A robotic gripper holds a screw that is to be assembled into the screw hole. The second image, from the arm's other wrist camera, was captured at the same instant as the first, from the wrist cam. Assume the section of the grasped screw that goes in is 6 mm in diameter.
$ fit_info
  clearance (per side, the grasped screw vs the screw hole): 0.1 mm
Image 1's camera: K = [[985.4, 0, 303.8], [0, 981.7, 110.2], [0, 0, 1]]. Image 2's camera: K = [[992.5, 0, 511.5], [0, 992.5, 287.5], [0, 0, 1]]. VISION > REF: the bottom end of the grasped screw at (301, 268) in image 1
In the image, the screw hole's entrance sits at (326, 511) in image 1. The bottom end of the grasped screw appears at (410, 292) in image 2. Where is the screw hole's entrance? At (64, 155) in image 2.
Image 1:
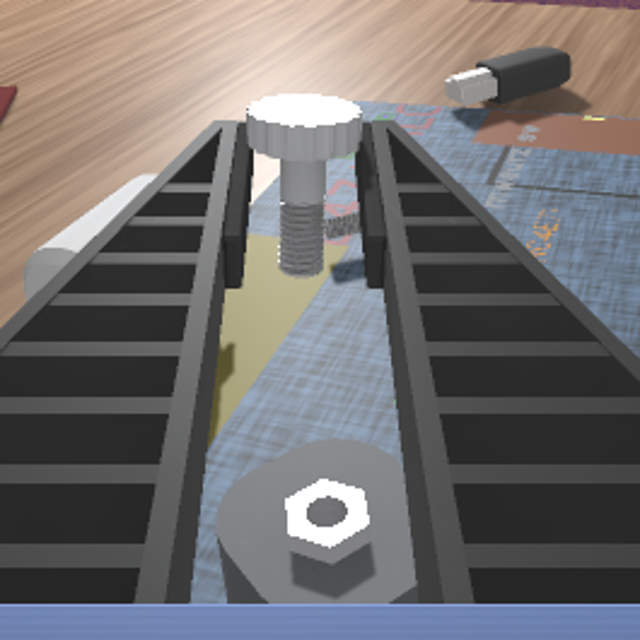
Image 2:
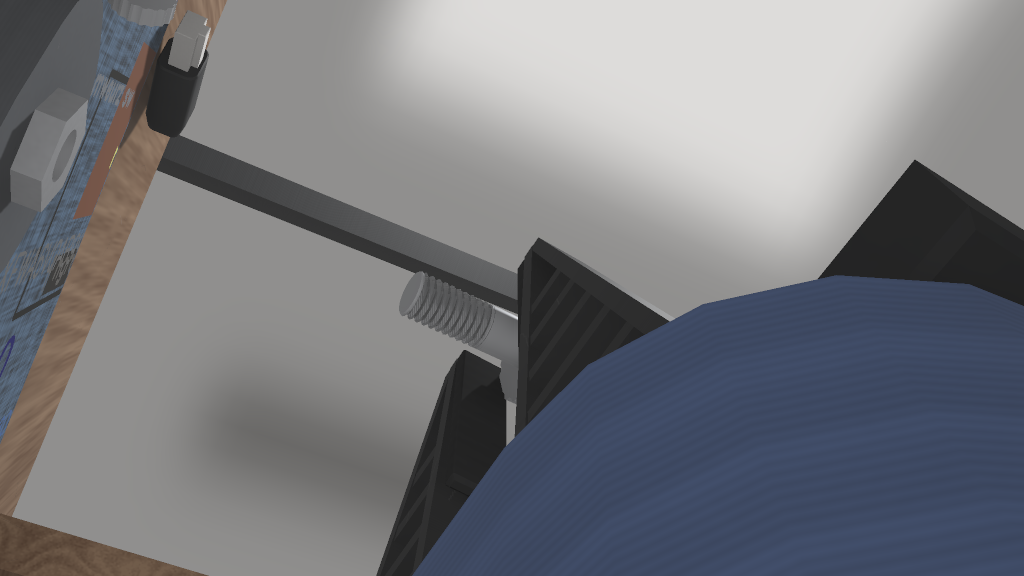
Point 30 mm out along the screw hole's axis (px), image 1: (308, 339)
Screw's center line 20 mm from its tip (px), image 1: (304, 122)
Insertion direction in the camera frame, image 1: [0.09, 0.93, 0.37]
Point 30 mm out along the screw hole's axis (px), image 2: (322, 257)
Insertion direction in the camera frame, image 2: [-0.90, -0.36, -0.25]
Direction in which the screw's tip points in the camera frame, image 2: [-0.83, -0.41, -0.37]
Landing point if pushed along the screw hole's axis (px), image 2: (64, 156)
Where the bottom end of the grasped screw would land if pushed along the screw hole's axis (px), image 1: (327, 512)
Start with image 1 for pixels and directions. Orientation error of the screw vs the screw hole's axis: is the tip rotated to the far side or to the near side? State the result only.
Near side
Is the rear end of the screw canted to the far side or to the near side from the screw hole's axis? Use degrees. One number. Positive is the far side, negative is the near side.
5.0
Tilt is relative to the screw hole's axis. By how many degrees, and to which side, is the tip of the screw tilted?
6.6° to the left
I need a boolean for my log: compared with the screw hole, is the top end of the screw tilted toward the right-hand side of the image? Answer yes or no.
yes
